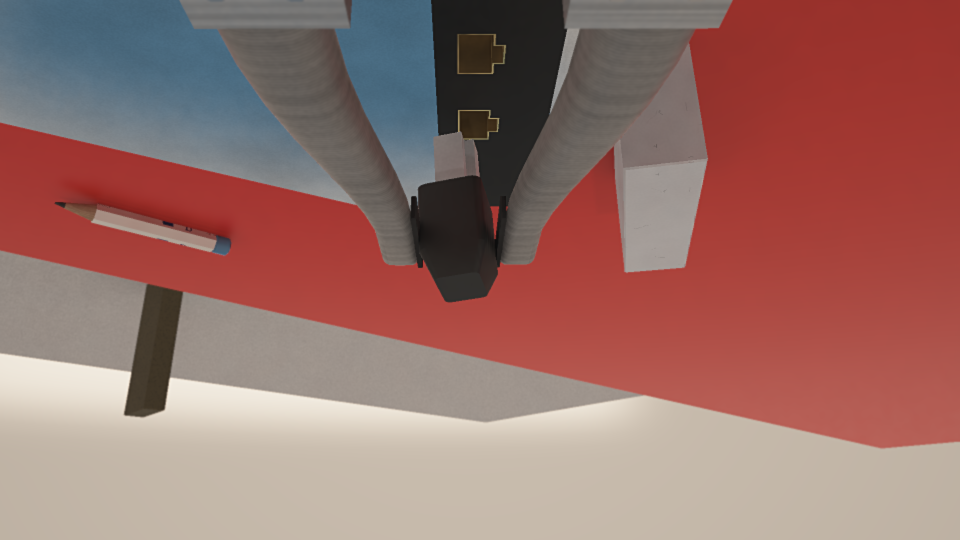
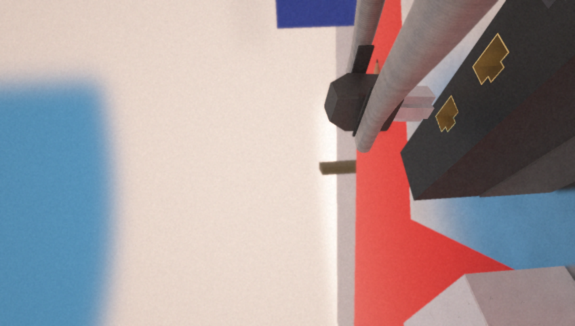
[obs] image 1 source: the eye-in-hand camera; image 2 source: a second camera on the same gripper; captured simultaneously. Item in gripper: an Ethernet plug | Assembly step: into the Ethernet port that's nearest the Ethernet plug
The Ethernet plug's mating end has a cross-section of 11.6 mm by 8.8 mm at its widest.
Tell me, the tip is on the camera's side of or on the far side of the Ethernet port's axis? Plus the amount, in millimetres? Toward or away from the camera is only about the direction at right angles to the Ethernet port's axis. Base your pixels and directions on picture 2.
3 mm to the far side
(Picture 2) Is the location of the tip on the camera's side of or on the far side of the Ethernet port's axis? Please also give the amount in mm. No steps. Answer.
3 mm to the far side
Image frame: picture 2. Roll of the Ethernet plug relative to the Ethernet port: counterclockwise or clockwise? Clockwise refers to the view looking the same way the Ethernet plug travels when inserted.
counterclockwise
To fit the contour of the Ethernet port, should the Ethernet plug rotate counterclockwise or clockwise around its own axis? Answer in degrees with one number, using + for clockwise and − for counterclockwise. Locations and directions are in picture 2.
+12
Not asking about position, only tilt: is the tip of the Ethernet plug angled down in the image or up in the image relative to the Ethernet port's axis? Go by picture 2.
down
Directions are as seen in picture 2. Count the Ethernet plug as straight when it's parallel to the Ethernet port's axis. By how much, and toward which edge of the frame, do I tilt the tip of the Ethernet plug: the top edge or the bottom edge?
3° toward the top edge
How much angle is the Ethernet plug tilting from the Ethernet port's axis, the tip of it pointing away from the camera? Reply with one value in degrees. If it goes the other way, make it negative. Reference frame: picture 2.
+9
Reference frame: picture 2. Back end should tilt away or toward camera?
away
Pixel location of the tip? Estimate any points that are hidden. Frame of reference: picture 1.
(452, 149)
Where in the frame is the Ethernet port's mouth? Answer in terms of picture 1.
(473, 125)
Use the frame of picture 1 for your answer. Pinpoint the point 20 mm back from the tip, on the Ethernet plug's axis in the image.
(457, 217)
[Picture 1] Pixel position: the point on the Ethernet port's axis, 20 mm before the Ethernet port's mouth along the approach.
(474, 198)
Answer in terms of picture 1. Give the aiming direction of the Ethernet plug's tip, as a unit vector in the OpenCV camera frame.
[-0.06, -0.85, 0.52]
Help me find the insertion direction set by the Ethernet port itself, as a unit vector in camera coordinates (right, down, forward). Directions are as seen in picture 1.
[-0.01, -0.93, 0.38]
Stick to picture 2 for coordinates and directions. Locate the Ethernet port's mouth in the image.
(446, 114)
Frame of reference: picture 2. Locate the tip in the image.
(424, 104)
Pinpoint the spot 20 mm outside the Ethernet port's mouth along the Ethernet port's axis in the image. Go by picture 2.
(394, 117)
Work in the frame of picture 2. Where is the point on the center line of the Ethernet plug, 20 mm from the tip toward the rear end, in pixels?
(376, 103)
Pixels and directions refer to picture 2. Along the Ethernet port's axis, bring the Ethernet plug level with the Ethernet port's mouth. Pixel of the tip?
(442, 103)
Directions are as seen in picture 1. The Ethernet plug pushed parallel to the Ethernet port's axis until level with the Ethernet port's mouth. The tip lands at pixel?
(452, 124)
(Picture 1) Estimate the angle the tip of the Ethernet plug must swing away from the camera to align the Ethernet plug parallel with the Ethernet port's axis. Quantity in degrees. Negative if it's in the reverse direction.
-9
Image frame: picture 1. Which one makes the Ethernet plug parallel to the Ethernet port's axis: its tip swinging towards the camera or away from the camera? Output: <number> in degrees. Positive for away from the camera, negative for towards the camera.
-9
